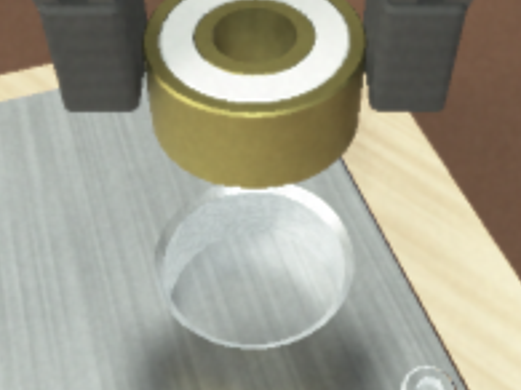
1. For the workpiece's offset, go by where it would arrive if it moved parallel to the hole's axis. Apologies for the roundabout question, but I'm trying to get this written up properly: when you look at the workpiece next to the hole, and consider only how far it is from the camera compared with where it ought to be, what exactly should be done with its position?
Move it closer to the camera
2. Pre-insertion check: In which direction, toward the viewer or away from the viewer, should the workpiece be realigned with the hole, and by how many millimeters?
Toward the viewer, 2.9 mm
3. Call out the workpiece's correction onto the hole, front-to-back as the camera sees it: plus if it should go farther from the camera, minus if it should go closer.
-2.9 mm
